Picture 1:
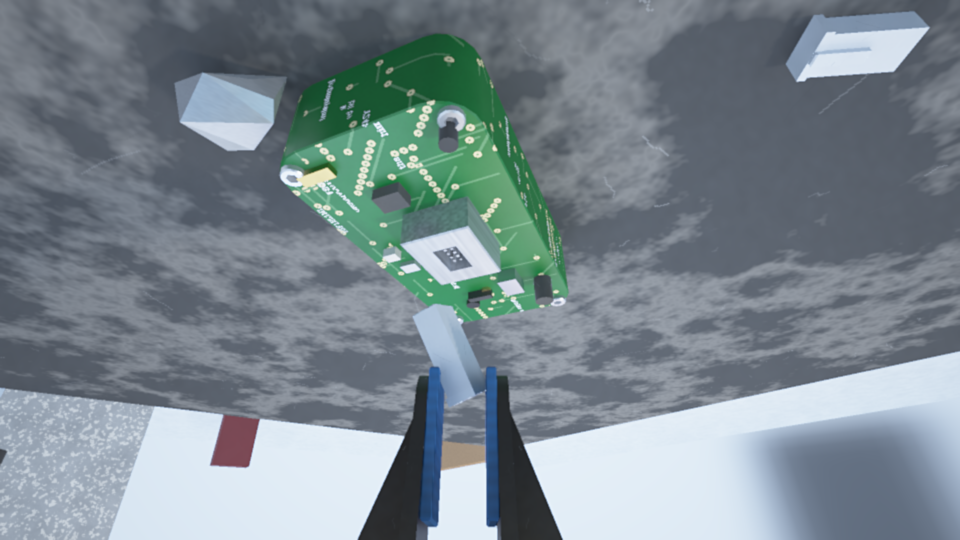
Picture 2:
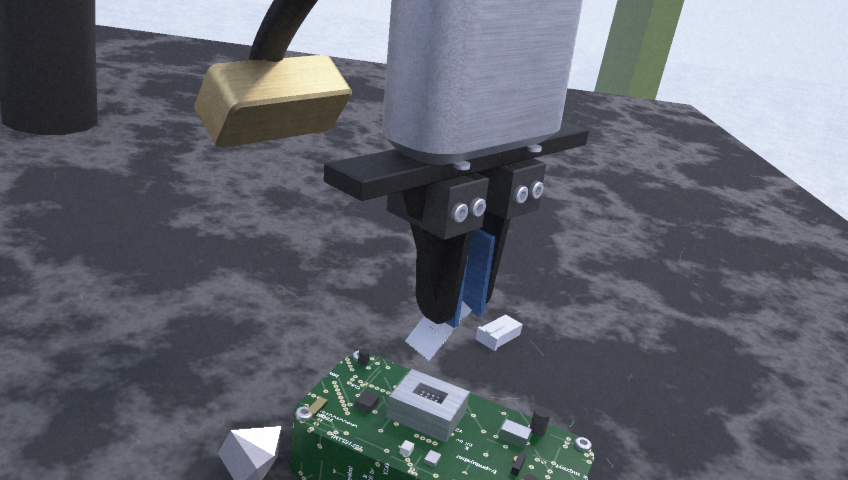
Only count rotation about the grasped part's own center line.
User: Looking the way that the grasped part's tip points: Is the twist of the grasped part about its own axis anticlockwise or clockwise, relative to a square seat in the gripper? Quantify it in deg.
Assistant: Anticlockwise, 20°
